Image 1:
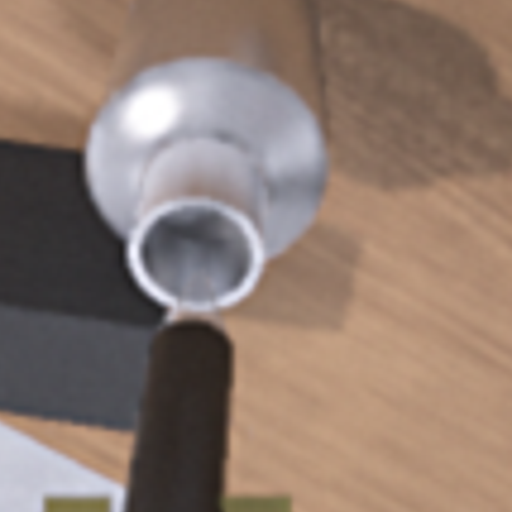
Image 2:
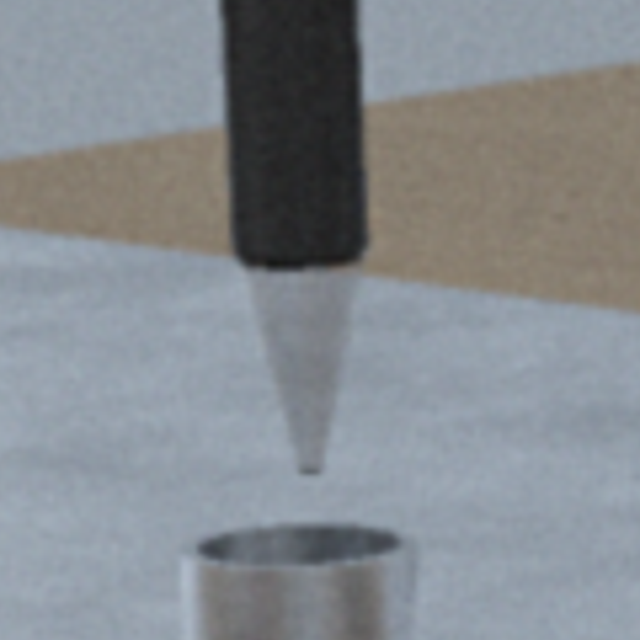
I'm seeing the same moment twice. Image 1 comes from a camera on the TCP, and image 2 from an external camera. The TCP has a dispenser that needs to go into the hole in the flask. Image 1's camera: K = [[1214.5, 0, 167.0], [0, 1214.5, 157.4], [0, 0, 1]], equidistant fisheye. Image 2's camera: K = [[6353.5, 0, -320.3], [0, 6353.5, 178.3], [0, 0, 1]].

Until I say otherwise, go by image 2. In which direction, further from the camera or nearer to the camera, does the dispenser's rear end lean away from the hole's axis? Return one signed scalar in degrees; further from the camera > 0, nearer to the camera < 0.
0
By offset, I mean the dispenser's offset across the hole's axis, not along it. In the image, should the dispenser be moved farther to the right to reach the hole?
No
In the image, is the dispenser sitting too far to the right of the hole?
Yes
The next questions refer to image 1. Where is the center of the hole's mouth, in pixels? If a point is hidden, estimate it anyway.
[195, 255]
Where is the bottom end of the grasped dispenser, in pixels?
[201, 276]
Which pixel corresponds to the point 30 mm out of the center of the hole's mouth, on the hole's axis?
[181, 364]
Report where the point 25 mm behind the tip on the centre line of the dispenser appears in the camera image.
[190, 369]
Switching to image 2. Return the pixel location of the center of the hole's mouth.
[299, 545]
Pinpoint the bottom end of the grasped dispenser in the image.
[310, 472]
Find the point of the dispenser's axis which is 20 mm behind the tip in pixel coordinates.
[300, 261]
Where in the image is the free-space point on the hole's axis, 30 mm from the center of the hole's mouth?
[284, 229]
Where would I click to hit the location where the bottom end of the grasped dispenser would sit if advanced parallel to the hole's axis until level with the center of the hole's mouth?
[313, 544]
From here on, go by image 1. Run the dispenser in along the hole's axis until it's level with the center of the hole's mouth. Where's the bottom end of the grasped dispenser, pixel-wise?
[203, 253]
